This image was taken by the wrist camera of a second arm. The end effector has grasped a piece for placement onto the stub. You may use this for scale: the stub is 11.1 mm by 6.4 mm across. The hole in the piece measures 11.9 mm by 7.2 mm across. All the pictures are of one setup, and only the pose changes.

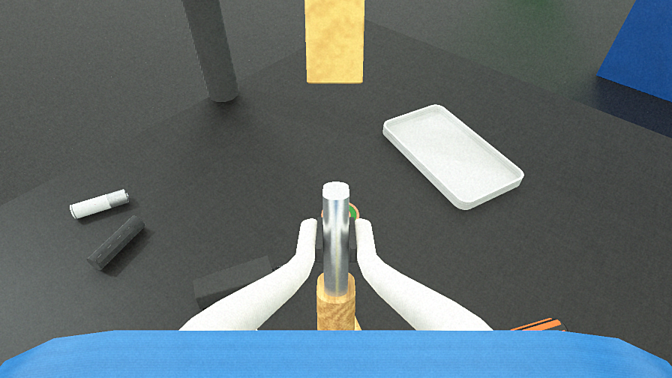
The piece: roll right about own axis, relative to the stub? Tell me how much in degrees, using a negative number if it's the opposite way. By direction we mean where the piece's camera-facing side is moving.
0
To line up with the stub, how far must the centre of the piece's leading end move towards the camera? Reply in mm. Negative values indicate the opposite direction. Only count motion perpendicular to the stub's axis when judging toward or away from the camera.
0.1
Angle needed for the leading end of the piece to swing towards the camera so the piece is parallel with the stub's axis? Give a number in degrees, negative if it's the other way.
0

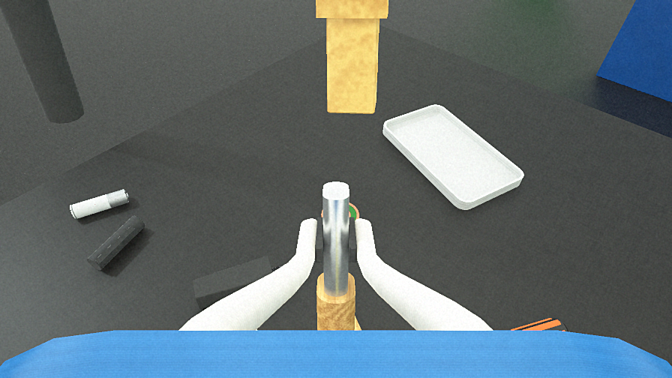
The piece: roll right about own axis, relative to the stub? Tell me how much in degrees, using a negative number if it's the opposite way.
-7
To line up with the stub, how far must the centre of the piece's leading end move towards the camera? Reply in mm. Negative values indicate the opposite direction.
13.2
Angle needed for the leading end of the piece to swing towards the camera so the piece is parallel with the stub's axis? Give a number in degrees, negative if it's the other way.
0

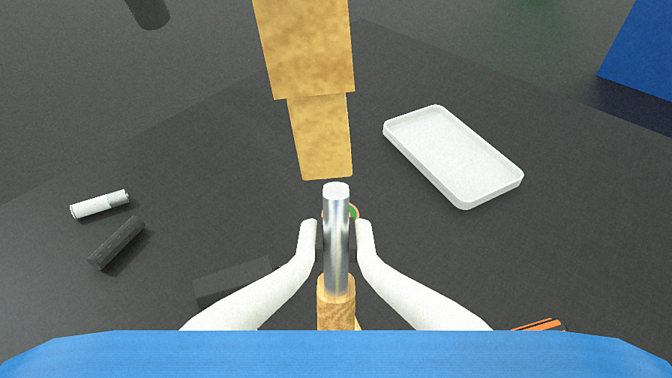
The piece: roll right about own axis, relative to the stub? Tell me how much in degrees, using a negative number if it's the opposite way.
0
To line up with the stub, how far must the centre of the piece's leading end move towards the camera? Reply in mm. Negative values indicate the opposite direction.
0.1
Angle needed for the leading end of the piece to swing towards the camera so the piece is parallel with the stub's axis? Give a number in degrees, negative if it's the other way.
17

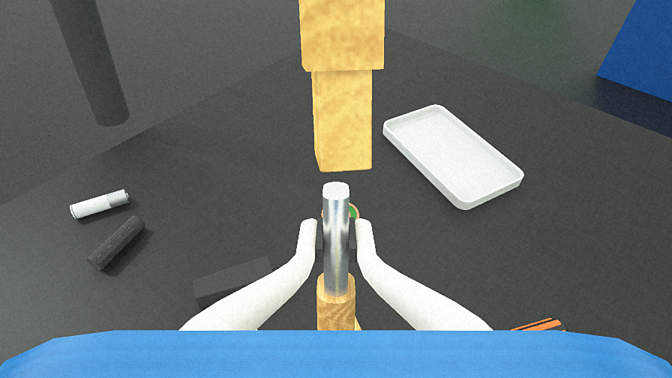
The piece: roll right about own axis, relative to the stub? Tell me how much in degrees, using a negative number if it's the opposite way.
7
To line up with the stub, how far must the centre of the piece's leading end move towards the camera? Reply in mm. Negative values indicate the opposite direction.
-1.3
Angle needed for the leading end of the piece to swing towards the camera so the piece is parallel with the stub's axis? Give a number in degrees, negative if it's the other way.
-4

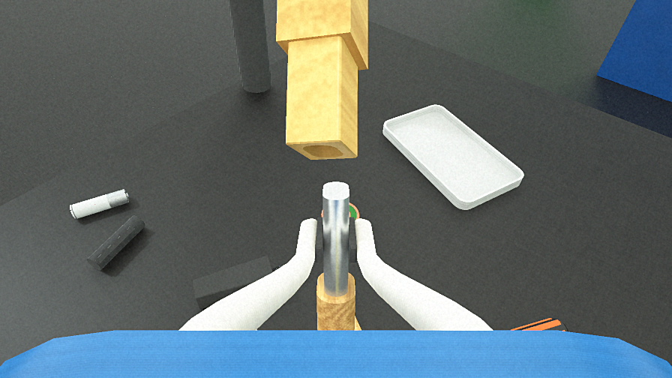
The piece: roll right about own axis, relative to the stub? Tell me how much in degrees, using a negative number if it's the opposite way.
-15
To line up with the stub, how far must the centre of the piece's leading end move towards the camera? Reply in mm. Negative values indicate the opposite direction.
-9.8
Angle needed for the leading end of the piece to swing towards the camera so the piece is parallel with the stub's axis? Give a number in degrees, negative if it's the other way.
-31

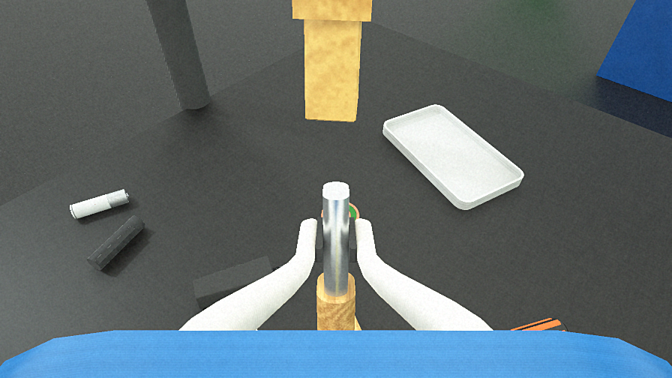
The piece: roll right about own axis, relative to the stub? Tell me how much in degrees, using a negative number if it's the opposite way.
-4
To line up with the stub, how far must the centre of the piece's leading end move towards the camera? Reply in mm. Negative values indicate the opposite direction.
5.5
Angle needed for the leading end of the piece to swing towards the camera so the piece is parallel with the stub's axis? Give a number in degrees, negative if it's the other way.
5

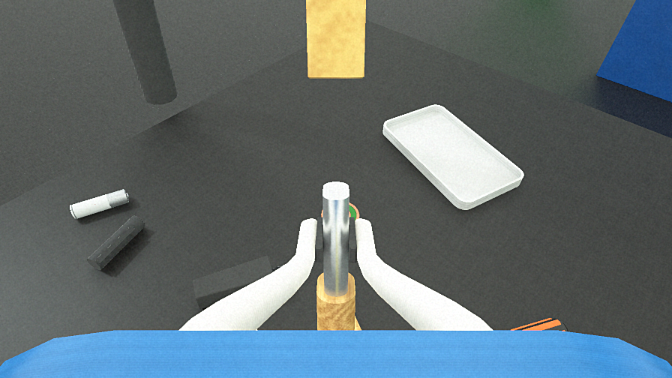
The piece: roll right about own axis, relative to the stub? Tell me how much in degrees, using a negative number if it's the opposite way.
0
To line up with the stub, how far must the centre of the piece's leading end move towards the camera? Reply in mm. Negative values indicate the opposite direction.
0.0
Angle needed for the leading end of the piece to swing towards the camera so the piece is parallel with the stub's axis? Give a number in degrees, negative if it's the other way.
0
